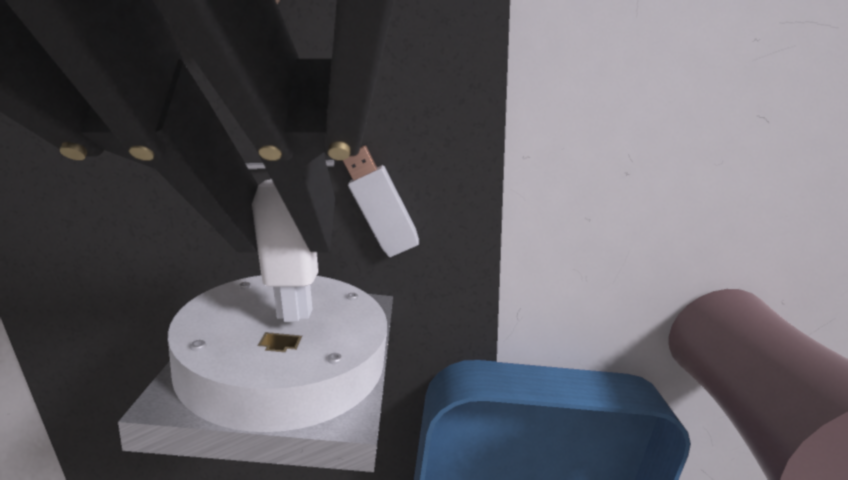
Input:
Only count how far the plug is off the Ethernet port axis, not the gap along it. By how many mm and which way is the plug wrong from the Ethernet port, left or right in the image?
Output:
5.0 mm right

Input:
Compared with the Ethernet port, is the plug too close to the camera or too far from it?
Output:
Too far

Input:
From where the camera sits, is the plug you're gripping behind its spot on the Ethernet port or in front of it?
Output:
Behind

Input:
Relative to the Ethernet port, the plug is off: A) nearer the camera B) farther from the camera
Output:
B

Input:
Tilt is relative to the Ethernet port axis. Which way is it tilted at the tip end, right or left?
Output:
right

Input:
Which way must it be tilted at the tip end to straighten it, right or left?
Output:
left

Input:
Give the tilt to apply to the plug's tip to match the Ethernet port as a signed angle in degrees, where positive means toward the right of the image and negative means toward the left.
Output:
-6°

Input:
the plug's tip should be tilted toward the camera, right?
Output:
no

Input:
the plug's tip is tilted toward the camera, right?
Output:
yes

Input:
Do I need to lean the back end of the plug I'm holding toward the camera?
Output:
Yes.
